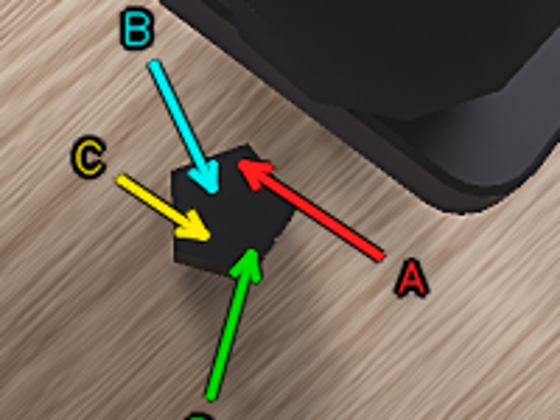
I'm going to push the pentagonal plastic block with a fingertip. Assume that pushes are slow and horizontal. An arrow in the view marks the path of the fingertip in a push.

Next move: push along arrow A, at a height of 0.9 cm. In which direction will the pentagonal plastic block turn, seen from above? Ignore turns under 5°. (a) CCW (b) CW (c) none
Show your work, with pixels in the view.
The push goes from (379, 255) to (243, 164).
In the view, it goes mostly left.
The center of mass is at (227, 215).
The push's line passes above the center of mass.
Pushing left, above the center of mass, turns it counterclockwise.
Answer: a
